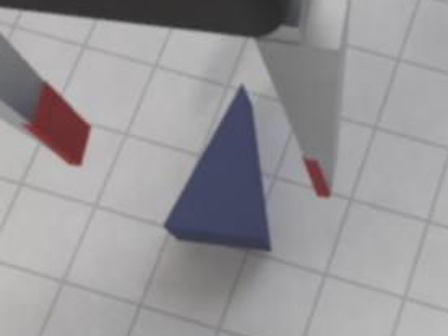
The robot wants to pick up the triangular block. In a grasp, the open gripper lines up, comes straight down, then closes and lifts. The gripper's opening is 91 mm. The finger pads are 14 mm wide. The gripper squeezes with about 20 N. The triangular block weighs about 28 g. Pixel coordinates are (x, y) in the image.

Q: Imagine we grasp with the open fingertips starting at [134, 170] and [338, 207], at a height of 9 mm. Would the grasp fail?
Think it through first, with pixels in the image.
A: Way in: clear.
The fingers overlap it by 13 mm from their tips.
Width at the pads: 31 mm
Once gripped, the pads press on it about 15° from head-on.
Weight: about 28 g
Center of mass: [228, 189], 1 mm horizontally from the middle of where it's gripped
The pads can hold that.
Answer: No
